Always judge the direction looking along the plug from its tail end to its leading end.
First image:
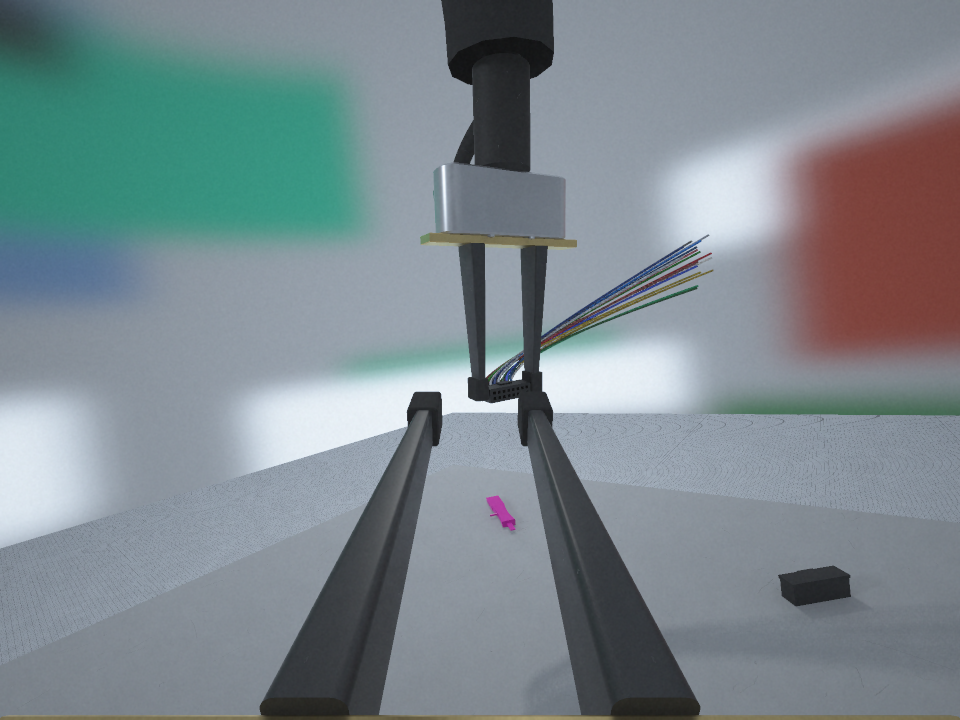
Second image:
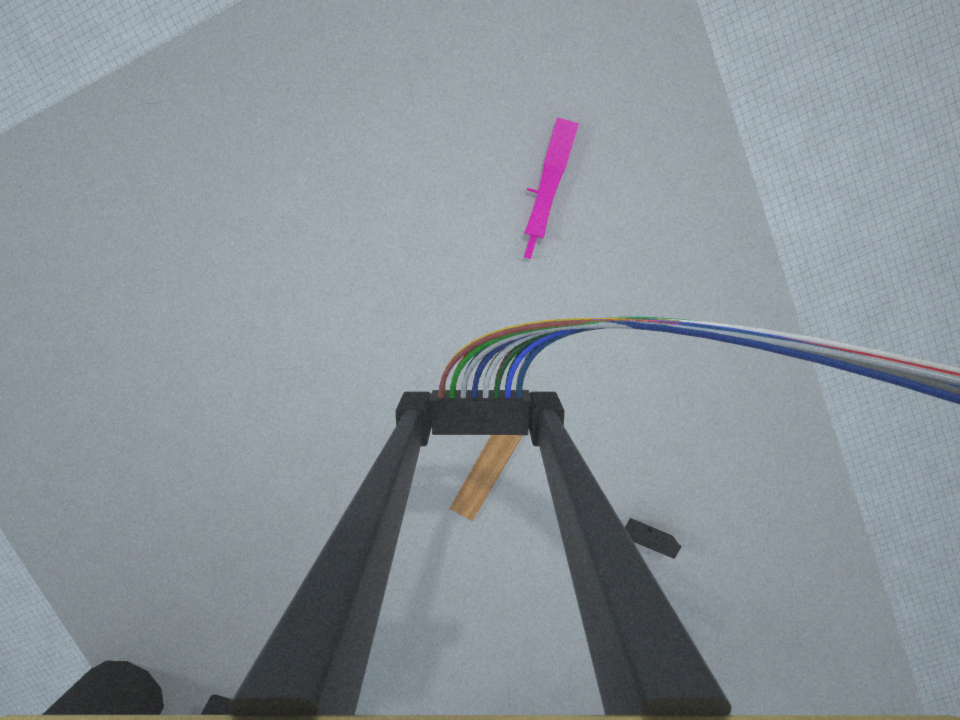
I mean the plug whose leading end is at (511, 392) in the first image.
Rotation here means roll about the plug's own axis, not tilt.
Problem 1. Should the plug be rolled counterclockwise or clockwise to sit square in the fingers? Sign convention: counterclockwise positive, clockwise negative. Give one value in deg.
2
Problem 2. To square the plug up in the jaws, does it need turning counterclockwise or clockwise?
Counterclockwise
